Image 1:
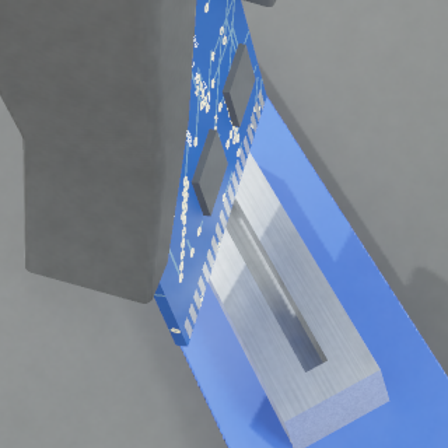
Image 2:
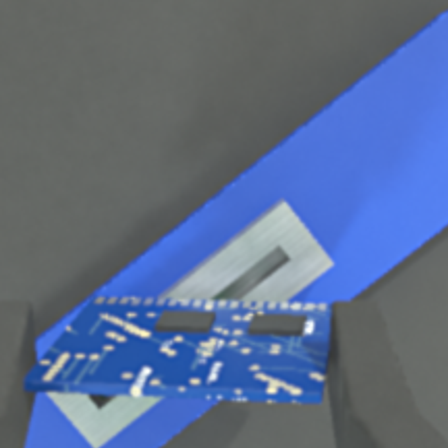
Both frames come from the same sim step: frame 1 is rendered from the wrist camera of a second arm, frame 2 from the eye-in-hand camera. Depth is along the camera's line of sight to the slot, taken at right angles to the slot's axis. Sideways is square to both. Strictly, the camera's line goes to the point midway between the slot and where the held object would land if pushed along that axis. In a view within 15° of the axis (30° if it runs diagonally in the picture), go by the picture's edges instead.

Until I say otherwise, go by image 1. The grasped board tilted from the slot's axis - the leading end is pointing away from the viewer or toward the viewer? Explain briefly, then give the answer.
Leading end at [224, 213]
20 mm back along its center line: [196, 131]
If it were straight, that would be at [187, 113]
The difference has a component of 18.4 px toward the viewer
At about 5.34 px/mm, that's 18.4 / 5.34 = 3.4 mm
Its tail end leans asin(3.4 / 20) = 10° that way, so its leading end points away from the viewer
=> away

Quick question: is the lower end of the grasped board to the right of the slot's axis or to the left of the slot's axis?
left

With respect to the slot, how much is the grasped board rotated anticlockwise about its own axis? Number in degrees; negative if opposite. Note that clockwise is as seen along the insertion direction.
-39

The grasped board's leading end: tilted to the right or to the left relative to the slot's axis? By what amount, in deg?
left, 1°

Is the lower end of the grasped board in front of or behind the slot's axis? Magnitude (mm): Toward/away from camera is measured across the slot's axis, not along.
behind, 6.2 mm

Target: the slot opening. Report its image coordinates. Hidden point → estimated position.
[256, 258]

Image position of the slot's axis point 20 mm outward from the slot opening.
[221, 161]

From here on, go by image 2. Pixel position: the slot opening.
[187, 328]

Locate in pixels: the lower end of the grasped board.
[212, 304]

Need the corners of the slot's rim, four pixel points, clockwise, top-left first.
[87, 396], [279, 244], [291, 259], [99, 410]

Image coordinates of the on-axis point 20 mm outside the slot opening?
[185, 355]

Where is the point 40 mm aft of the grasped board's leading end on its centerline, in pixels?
[170, 389]

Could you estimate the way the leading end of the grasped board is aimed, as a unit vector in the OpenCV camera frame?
[0.14, -0.33, 0.94]

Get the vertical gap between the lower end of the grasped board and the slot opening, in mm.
4.1 mm

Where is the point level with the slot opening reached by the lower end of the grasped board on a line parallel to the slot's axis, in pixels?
[212, 299]

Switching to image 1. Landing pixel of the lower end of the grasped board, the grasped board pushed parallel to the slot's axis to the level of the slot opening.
[231, 232]

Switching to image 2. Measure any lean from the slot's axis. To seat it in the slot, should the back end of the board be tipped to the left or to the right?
right

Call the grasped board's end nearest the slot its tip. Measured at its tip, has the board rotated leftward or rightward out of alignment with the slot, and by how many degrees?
Rightward, 8°
